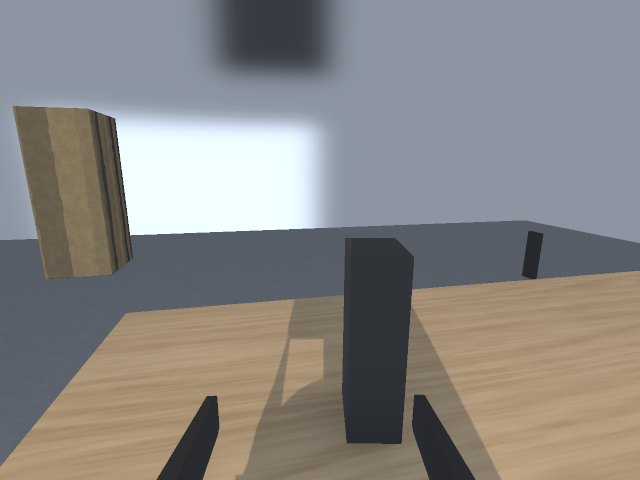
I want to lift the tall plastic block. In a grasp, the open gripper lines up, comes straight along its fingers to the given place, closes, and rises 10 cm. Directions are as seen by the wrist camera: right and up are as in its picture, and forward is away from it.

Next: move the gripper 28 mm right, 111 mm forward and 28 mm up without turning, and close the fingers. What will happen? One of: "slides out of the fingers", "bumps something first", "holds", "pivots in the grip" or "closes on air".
holds

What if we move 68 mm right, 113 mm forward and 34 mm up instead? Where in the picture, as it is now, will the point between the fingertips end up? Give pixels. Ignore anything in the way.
(426, 263)

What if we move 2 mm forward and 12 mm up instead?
(316, 367)

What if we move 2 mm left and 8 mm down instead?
(310, 438)

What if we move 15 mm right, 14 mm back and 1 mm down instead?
(377, 445)
